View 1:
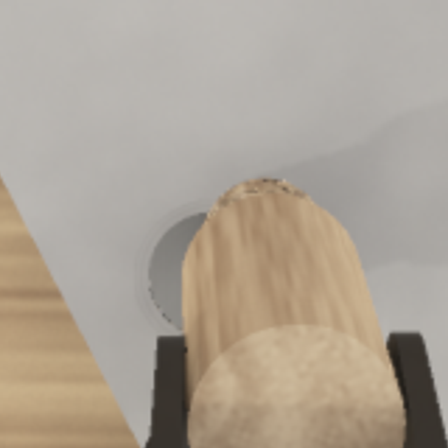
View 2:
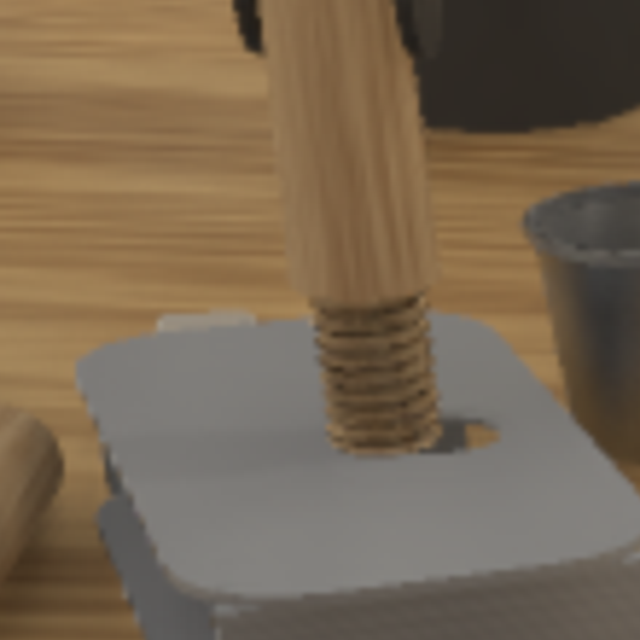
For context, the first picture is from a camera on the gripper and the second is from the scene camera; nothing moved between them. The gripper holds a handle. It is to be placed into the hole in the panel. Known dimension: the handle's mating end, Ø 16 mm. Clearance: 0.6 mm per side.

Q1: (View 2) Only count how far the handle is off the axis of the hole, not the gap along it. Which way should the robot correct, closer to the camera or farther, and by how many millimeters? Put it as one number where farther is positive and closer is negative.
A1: +4 mm
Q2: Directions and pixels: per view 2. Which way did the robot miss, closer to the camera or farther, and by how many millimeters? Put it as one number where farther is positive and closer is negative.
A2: -4 mm
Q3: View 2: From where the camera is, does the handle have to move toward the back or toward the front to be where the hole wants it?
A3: back
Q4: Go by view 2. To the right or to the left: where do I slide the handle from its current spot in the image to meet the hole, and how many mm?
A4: To the right, 7 mm
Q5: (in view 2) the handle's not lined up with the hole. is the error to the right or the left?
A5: to the left
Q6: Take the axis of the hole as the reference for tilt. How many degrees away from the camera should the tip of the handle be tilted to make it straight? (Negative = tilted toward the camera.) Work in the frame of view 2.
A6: -2°
